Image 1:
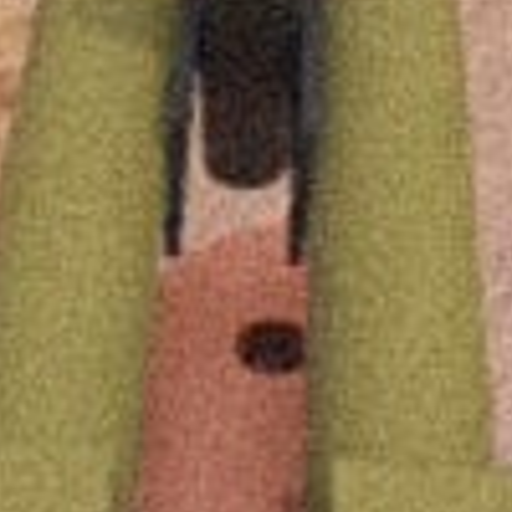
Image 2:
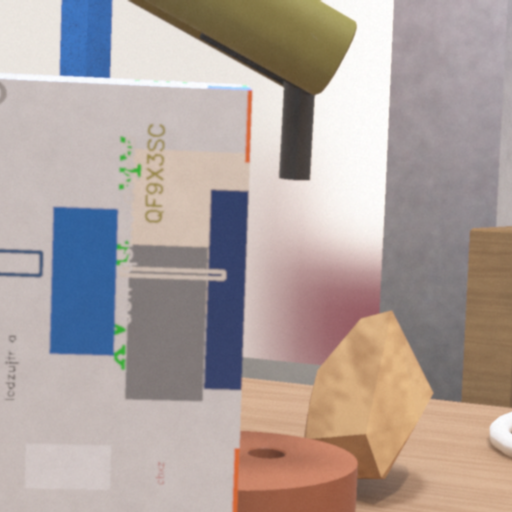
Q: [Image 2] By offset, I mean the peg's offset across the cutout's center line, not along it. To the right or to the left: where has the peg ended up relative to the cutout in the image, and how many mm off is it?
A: To the right, 3.6 mm
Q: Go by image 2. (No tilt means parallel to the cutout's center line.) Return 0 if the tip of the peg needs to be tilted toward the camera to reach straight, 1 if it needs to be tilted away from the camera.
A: 0
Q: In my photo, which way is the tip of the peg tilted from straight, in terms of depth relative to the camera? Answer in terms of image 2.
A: Away from the camera
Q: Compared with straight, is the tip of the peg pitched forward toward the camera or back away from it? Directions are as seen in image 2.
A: The tip is pitched back away from the camera.
